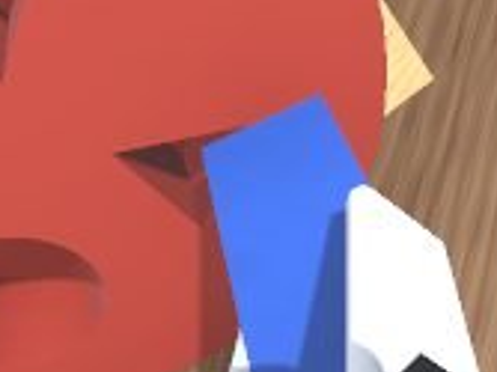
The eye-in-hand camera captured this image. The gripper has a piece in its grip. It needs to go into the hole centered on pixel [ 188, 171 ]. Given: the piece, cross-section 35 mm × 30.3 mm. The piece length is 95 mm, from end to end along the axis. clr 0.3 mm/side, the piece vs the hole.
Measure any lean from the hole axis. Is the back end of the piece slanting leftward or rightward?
It slants leftward.
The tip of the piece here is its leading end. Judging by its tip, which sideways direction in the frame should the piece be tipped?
Left
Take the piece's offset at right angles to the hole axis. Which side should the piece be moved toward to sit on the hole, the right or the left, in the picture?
left
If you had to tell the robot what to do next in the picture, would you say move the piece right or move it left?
I'd say move it left.
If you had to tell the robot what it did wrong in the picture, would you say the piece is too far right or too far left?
I'd say it's too far right.
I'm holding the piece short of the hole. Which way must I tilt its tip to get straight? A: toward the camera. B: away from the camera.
A
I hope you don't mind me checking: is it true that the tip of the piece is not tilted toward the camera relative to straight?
Yes
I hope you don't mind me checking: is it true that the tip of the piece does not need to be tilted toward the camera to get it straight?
No
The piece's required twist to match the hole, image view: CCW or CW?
CW
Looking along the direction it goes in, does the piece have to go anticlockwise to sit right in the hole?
No
